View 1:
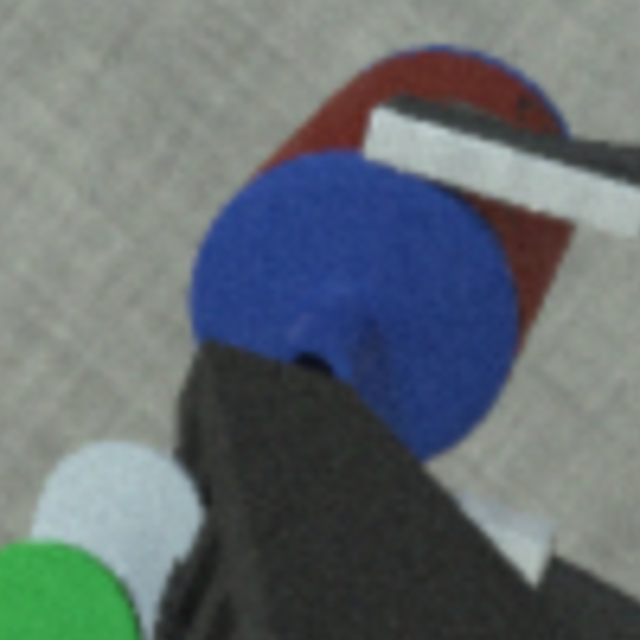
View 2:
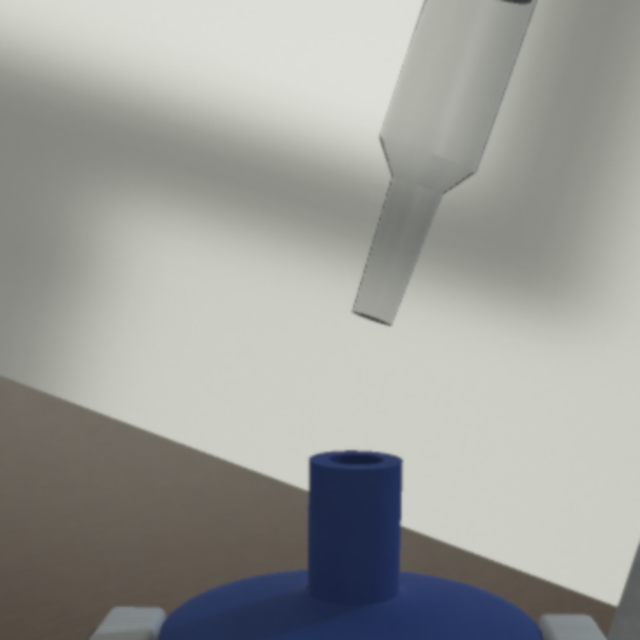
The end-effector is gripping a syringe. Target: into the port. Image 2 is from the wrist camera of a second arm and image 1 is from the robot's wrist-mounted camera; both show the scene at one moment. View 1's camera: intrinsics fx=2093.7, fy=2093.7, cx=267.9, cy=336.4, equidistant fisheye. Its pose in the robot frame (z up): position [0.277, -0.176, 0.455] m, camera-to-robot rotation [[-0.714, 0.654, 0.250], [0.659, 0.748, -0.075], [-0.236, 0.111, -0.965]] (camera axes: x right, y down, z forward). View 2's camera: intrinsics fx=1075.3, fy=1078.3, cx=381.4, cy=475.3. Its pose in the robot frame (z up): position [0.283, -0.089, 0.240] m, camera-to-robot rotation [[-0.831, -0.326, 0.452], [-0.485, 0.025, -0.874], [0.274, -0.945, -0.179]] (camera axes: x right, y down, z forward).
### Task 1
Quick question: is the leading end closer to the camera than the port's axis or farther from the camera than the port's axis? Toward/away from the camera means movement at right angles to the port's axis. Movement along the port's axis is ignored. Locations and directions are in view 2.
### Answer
closer

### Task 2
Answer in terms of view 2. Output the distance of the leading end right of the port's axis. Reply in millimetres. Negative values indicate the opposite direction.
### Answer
1.3

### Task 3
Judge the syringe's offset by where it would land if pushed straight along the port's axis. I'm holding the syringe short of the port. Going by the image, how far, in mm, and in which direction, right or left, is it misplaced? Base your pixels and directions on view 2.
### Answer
1.3 mm, right

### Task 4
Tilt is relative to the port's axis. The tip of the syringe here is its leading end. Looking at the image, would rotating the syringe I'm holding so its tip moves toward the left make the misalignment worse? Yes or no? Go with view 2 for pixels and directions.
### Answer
Yes

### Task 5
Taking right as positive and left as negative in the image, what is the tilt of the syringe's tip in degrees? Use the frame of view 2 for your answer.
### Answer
-18°
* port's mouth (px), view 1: (310, 375)
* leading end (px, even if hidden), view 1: (312, 426)
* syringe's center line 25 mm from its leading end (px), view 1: (274, 456)
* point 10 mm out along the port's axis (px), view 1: (287, 408)
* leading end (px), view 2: (371, 318)
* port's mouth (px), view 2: (355, 459)
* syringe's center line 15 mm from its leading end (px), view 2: (422, 170)
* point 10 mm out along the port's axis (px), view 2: (357, 364)
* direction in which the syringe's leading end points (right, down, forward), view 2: [-0.33, 0.92, 0.23]
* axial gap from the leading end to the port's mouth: 15.1 mm
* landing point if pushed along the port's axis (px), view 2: (368, 467)
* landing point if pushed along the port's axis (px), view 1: (345, 375)

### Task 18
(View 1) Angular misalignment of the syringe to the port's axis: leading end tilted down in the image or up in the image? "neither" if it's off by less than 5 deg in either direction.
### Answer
down

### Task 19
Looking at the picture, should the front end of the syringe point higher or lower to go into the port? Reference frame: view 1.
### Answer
higher

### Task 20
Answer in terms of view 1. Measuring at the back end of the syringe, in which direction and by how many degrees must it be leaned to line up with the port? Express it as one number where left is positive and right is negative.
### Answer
+6°

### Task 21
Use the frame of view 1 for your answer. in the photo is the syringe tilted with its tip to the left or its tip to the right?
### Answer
left
